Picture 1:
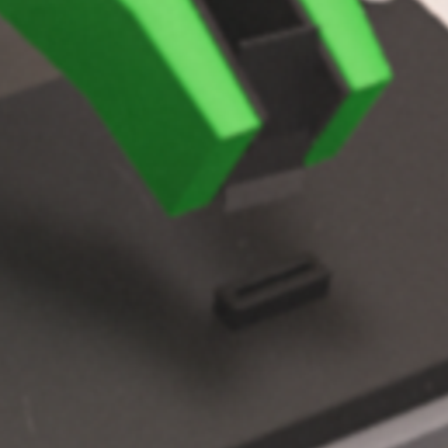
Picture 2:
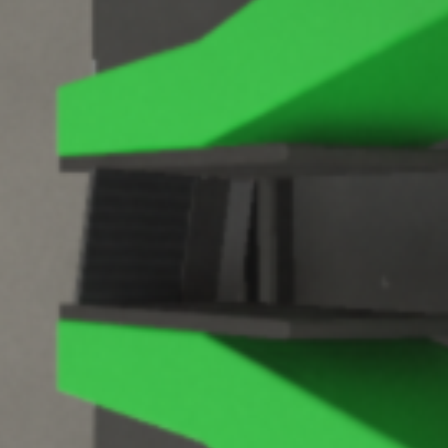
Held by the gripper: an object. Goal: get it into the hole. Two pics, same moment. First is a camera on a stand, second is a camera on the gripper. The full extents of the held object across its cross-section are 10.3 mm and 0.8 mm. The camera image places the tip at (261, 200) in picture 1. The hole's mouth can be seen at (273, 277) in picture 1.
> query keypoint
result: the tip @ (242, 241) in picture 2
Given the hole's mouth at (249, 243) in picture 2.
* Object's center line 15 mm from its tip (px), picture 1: (272, 103)
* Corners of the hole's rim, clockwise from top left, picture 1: (233, 288), (307, 260), (313, 266), (239, 295)
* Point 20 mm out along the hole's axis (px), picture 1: (289, 148)
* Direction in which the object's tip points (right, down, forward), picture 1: [-0.06, 0.69, 0.72]
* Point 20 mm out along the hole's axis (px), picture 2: (139, 242)
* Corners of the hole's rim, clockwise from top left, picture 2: (242, 183), (255, 182), (256, 304), (243, 303)
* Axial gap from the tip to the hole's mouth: 9 mm
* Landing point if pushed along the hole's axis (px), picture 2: (289, 242)
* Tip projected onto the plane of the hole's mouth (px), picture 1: (254, 259)

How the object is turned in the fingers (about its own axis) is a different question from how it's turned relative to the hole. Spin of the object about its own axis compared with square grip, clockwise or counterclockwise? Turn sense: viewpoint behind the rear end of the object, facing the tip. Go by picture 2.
Clockwise

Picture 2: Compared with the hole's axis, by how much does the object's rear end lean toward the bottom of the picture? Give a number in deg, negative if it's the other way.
-0.7

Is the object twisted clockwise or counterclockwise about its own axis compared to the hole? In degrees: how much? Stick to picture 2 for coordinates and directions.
7.9 degrees clockwise

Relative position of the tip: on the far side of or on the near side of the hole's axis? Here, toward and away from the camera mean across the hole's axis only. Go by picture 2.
Near side

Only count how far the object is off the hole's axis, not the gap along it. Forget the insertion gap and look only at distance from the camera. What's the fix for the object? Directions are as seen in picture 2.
Move it away from the camera.

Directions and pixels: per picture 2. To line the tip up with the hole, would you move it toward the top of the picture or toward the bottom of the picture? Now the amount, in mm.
0 mm
